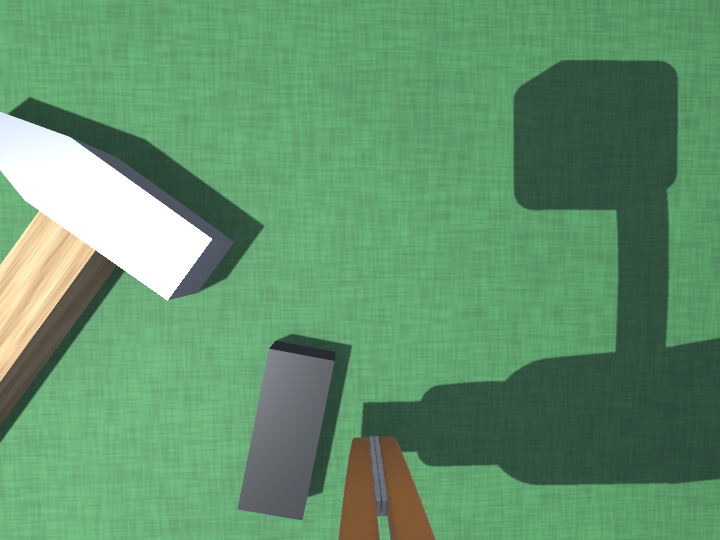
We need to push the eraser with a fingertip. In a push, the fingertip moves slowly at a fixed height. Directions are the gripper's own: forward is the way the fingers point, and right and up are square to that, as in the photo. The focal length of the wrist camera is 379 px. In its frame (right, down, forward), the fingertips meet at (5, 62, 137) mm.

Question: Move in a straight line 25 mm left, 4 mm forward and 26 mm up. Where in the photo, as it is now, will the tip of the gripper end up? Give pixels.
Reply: (304, 371)

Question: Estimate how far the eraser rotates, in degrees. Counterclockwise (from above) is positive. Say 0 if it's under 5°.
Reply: 28

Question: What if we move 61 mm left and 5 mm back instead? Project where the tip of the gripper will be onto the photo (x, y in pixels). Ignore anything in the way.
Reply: (195, 456)

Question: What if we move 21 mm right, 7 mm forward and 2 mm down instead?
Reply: (427, 435)
